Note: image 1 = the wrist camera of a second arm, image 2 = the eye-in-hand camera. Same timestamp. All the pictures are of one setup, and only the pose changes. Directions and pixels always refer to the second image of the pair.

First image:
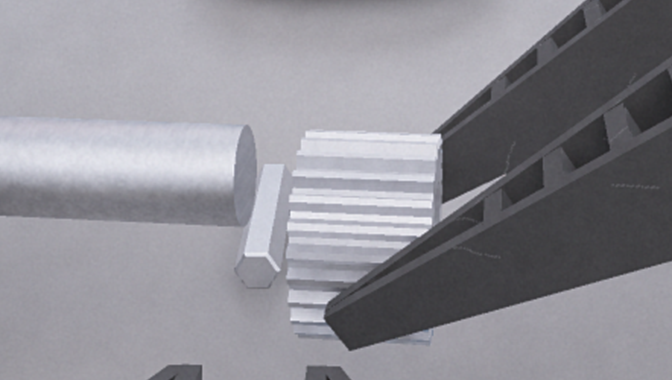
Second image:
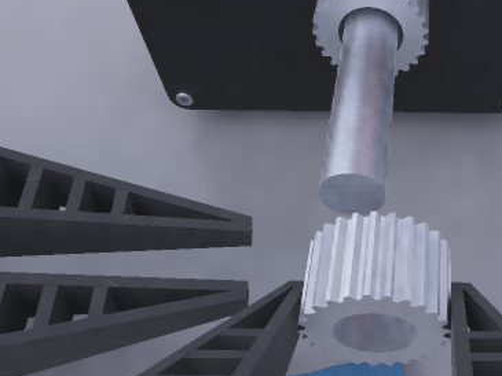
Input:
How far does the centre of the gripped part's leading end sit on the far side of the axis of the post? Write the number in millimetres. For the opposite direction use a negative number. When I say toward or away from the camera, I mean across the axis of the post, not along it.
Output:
9.8
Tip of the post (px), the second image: (352, 195)

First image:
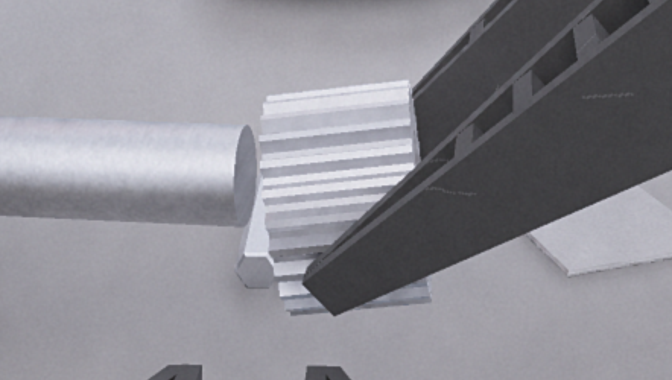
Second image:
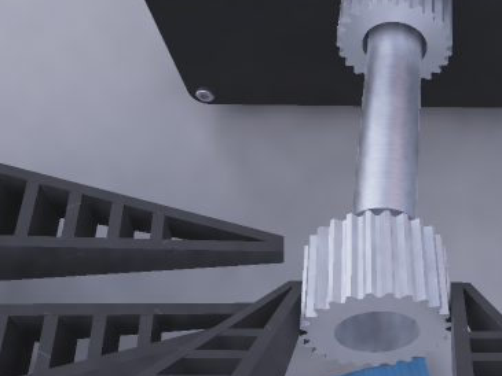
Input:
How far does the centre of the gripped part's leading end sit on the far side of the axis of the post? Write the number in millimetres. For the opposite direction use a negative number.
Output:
3.3
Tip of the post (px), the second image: (383, 224)

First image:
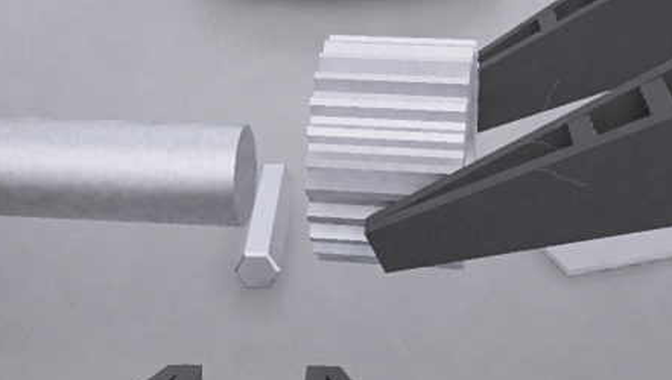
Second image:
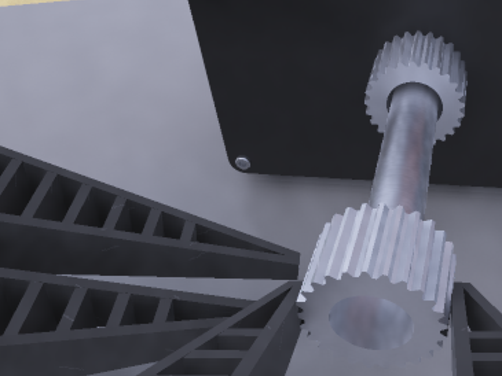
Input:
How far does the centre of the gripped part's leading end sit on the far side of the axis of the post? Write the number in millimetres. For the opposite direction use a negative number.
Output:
-4.0
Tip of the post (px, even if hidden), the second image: (392, 231)
